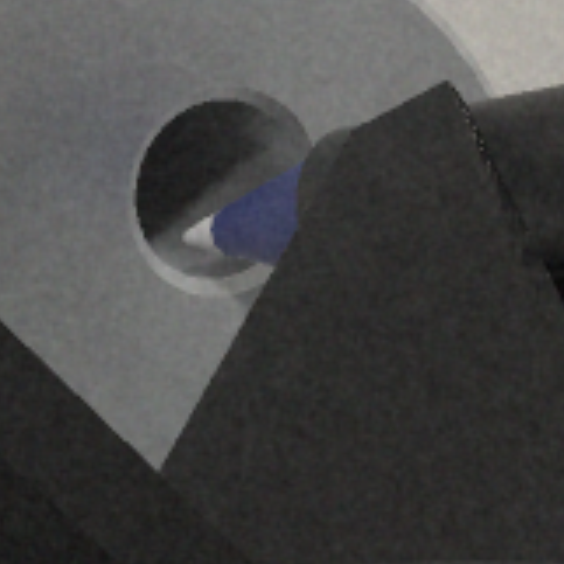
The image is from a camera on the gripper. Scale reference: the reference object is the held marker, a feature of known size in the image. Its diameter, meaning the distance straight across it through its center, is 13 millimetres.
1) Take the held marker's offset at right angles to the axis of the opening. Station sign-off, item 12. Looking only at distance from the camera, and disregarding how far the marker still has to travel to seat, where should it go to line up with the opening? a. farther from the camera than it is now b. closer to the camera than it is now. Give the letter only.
a

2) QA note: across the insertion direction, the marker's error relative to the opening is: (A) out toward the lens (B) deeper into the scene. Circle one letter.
A

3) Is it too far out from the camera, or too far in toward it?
Too far in toward the camera, 1.7 mm.

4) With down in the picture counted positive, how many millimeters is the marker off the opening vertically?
4.6 mm

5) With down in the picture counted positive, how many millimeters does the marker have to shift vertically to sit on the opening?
-4.6 mm

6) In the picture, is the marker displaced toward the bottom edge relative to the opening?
Yes

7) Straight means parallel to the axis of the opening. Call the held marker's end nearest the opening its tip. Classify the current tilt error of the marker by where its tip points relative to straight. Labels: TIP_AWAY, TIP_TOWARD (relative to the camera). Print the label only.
TIP_TOWARD

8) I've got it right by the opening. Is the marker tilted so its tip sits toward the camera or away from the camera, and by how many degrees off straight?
Tip toward the camera, 7°

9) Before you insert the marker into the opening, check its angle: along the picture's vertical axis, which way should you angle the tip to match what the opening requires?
Up
